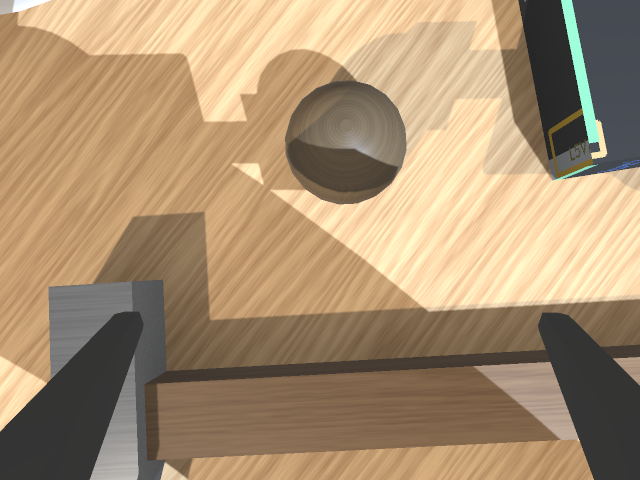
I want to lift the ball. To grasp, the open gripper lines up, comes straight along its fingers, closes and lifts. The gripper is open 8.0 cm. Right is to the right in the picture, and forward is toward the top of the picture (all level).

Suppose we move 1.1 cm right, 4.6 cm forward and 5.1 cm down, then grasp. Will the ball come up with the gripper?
Yes
